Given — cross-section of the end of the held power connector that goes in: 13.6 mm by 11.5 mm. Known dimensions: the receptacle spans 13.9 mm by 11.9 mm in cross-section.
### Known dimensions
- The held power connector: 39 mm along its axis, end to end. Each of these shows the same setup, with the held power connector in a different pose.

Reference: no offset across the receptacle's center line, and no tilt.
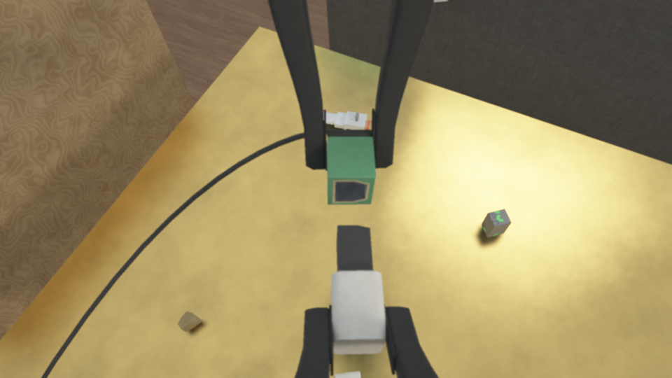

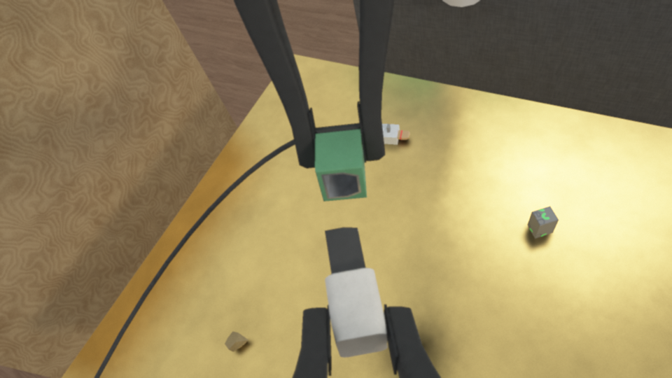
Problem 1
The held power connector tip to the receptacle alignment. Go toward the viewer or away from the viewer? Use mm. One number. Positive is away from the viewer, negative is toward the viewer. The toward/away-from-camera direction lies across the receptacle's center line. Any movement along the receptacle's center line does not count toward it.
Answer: -4.4

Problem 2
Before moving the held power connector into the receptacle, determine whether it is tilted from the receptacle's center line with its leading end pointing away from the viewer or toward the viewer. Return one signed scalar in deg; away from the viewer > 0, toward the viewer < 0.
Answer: 0

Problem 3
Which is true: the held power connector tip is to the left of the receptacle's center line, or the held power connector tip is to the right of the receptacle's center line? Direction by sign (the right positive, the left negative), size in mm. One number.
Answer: -0.4

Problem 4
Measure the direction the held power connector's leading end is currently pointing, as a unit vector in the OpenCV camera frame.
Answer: [-0.15, -0.79, 0.59]

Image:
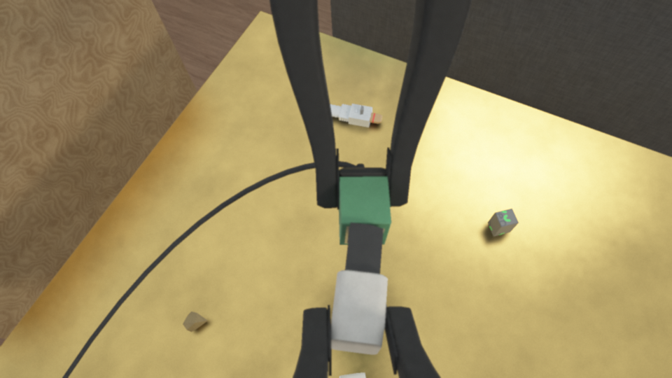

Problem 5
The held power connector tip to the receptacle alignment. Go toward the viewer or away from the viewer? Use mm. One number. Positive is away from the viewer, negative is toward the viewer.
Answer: 5.0

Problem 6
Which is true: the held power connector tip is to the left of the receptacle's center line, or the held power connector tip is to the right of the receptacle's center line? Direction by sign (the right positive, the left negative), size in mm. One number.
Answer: 0.5

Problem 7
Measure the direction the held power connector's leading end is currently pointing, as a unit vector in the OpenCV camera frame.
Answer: [0.12, -0.87, 0.48]

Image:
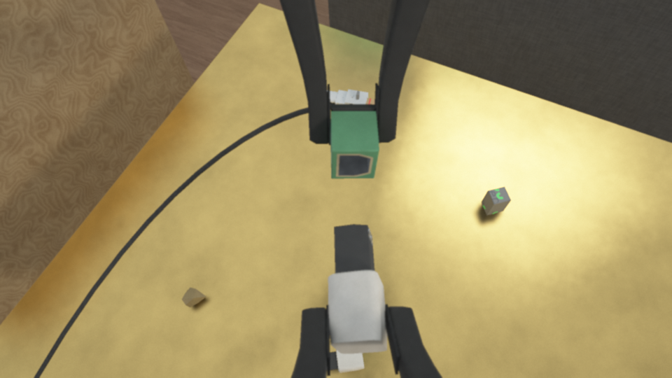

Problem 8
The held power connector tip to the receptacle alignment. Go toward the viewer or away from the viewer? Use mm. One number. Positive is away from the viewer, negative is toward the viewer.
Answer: -1.0

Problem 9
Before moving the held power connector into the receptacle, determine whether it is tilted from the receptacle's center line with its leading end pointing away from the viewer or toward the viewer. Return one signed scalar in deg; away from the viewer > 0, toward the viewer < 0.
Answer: 0

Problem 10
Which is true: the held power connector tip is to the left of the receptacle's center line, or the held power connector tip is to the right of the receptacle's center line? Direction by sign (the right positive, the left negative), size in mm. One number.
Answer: -1.3

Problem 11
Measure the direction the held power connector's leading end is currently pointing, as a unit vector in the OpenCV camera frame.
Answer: [-0.02, -0.86, 0.51]

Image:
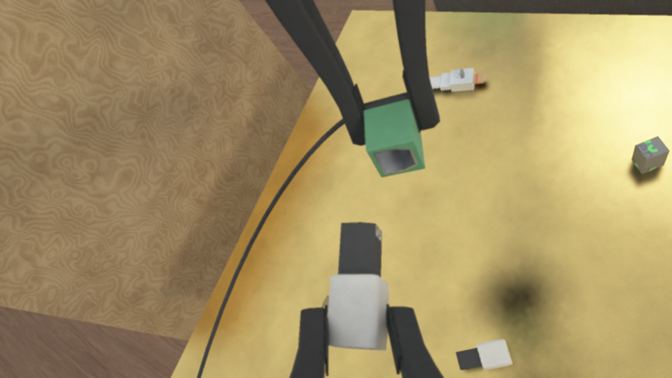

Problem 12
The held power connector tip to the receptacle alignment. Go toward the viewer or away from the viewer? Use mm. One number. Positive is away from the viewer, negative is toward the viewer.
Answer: -2.4

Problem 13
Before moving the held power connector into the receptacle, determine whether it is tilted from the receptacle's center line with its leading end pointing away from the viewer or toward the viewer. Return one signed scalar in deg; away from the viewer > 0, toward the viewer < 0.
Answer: -9

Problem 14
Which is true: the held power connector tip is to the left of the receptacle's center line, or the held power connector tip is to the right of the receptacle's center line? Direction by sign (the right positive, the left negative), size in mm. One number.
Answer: -13.5

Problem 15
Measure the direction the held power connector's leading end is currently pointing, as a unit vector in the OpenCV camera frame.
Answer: [0.06, -0.93, 0.36]

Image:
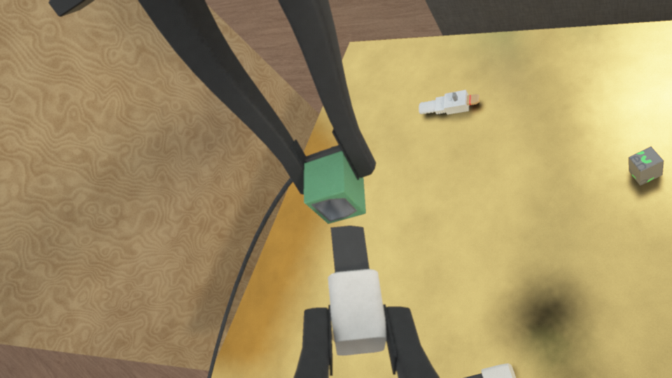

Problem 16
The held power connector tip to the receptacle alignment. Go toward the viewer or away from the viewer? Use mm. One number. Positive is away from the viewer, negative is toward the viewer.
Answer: 7.5

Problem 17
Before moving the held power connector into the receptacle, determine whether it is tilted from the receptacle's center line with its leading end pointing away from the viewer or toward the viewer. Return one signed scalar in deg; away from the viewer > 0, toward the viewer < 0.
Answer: 0

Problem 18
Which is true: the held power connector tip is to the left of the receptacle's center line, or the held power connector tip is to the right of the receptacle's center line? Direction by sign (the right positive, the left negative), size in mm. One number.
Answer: 4.0

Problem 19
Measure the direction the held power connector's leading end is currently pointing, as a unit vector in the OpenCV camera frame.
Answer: [-0.09, -0.83, 0.55]
